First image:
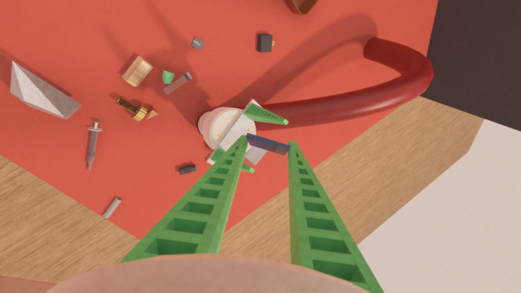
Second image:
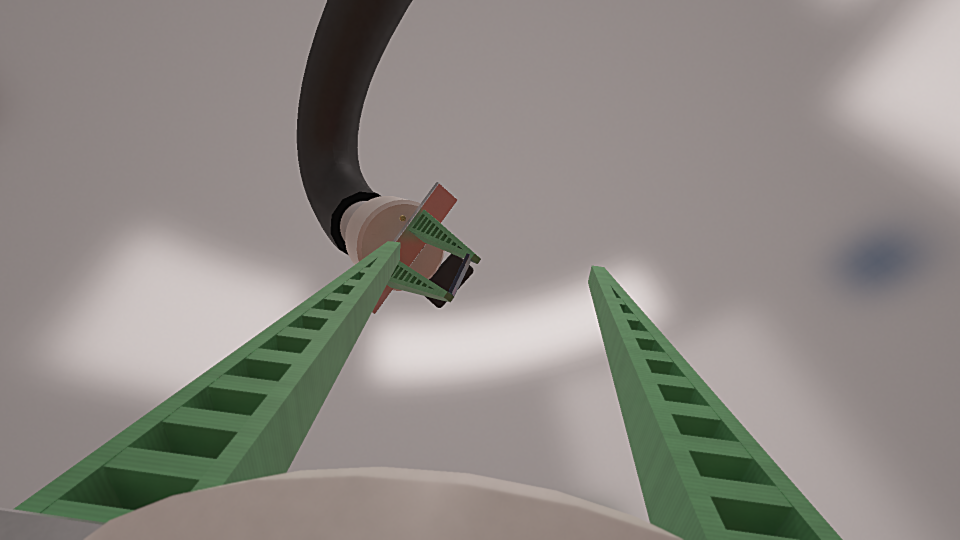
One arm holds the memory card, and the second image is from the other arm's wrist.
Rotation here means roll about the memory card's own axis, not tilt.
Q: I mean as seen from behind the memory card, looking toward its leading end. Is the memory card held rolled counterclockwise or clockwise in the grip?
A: clockwise
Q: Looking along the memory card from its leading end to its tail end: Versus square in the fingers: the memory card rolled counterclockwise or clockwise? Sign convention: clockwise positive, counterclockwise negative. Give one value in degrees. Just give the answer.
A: -10.1
